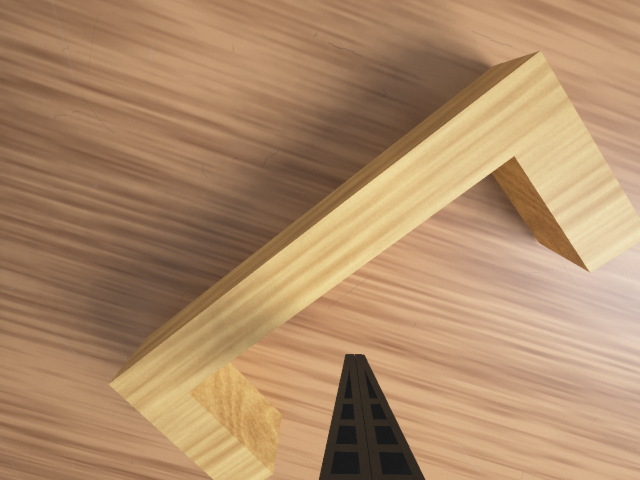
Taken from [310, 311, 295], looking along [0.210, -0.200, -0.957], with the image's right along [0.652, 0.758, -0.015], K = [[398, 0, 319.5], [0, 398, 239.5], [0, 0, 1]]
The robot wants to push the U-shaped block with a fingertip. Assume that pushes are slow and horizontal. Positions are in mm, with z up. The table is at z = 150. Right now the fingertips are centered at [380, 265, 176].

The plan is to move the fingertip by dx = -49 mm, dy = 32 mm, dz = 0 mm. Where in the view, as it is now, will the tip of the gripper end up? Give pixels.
[334, 205]

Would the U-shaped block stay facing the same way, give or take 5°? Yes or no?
Yes
